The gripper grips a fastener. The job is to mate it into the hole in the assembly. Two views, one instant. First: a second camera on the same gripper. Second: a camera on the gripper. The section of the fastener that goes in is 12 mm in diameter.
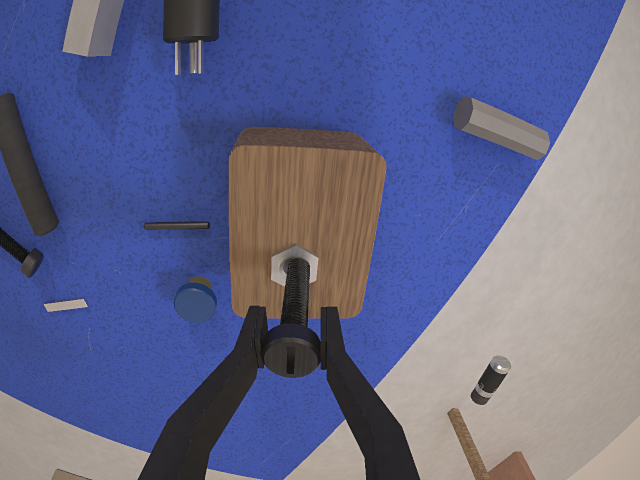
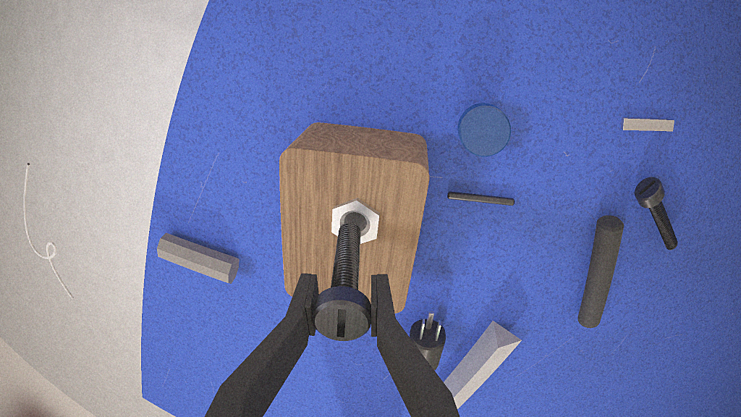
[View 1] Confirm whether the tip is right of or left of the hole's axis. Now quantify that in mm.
2.6 mm right
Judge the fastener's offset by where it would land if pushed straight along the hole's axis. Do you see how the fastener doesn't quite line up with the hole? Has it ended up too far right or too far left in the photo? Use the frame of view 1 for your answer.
It's ended up too far right.
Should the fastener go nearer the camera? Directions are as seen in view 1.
No
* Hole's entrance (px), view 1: (294, 269)
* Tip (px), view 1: (299, 266)
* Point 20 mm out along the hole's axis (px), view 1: (296, 290)
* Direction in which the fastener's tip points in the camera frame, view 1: [0.00, -0.47, 0.88]
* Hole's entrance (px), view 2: (354, 224)
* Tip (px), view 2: (349, 231)
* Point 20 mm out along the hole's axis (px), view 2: (348, 245)
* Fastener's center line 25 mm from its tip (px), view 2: (347, 258)
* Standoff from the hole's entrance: 2.7 mm
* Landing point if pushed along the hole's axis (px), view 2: (350, 228)
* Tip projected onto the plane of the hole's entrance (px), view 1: (298, 264)
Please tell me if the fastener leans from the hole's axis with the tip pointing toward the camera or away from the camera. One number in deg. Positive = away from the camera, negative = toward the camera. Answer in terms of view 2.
2
